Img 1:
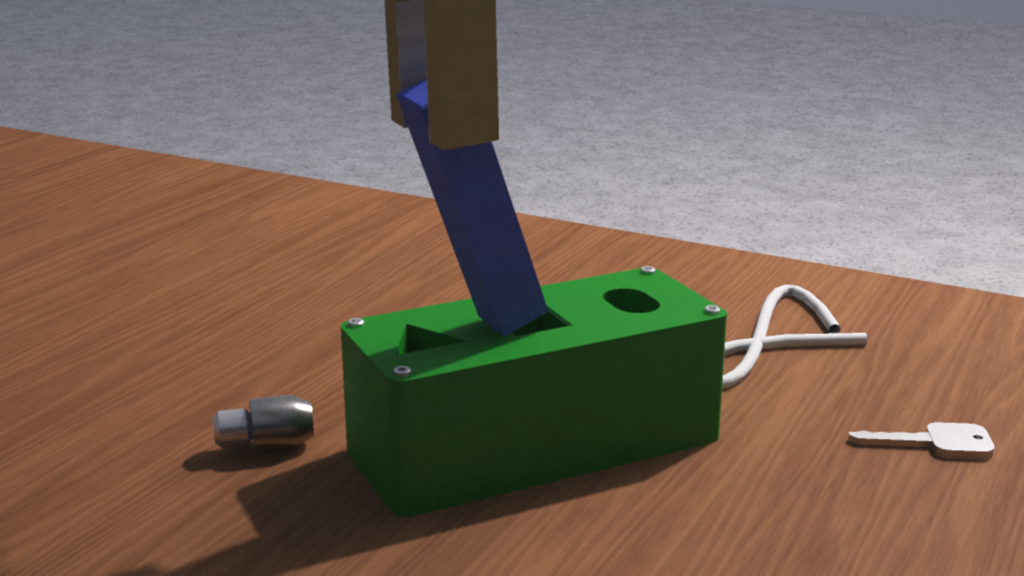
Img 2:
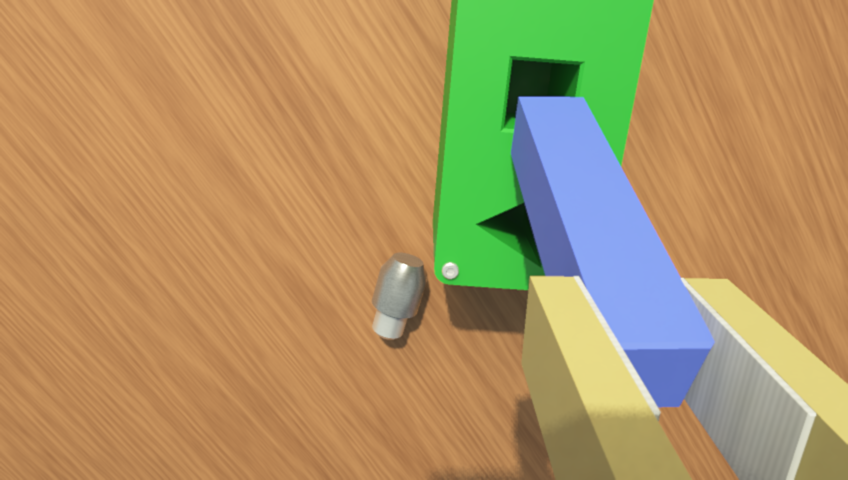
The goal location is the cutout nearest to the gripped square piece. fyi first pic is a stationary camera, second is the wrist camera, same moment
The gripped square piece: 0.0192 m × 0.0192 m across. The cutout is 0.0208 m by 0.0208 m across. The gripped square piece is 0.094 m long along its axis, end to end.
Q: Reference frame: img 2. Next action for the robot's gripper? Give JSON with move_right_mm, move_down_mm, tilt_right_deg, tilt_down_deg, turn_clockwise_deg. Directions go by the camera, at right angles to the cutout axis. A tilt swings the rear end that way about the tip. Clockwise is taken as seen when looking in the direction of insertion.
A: {"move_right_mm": -0.9, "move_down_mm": -7.7, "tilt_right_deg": -2, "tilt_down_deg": -20, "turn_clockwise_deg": 3}

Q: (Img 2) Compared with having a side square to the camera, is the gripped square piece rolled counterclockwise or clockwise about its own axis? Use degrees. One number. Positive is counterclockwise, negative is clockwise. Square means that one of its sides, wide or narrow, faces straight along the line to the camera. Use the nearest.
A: -28
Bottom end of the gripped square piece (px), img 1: (513, 315)
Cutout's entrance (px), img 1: (530, 319)
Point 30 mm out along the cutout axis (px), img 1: (531, 241)
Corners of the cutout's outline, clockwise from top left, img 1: (492, 314), (543, 304), (569, 324), (517, 334)
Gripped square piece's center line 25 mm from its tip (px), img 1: (493, 259)
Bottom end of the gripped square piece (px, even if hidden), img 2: (545, 124)
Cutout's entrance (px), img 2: (541, 97)
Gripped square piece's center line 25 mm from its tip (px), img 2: (563, 170)
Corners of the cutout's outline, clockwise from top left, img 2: (512, 59), (581, 64), (570, 134), (504, 128)
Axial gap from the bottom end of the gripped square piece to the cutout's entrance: 3.6 mm
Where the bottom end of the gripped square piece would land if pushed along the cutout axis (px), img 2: (543, 123)
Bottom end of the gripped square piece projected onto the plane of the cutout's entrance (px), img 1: (513, 324)

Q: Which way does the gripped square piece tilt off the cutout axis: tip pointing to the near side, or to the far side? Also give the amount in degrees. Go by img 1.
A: Far side, 13°

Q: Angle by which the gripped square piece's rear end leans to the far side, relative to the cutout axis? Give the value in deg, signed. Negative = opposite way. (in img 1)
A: -13

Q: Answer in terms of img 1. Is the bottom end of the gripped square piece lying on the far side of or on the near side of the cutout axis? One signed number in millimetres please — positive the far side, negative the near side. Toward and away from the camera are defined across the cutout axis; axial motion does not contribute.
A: -4.7
